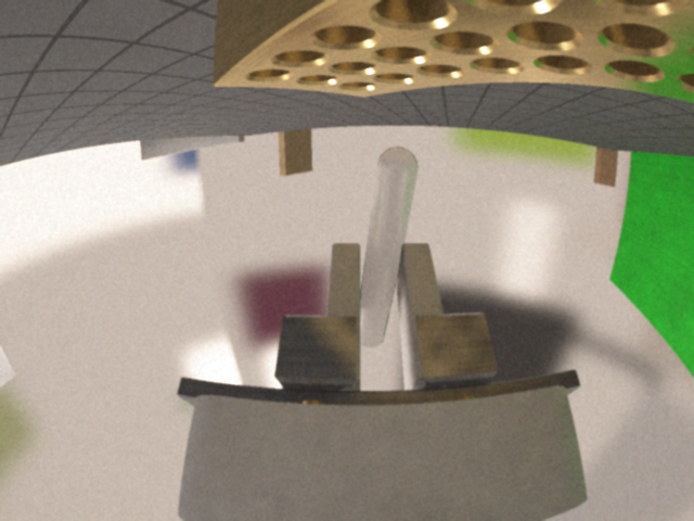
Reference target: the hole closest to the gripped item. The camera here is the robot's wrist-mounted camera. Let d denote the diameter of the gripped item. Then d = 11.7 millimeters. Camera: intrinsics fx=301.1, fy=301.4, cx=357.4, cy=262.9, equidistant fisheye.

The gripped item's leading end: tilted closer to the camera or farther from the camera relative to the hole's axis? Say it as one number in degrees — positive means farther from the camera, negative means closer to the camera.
-10
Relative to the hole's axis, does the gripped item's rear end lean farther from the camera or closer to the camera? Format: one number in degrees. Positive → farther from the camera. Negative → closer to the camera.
10
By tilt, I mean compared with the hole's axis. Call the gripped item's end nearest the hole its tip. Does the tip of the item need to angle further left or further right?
Further left
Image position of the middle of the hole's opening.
(401, 56)
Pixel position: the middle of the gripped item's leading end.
(400, 147)
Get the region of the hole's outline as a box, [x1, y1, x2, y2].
[375, 48, 426, 63]
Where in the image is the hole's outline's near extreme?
(400, 48)
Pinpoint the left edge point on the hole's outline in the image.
(375, 56)
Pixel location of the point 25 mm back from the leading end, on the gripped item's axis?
(388, 227)
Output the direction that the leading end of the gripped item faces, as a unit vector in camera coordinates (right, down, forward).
[0.10, -0.84, -0.53]
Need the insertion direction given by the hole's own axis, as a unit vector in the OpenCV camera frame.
[-0.01, -0.93, -0.36]
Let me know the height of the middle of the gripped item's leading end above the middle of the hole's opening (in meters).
0.027
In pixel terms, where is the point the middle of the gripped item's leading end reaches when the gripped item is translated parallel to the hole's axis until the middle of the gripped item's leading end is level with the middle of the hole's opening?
(399, 56)
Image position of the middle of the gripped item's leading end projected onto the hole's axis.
(401, 147)
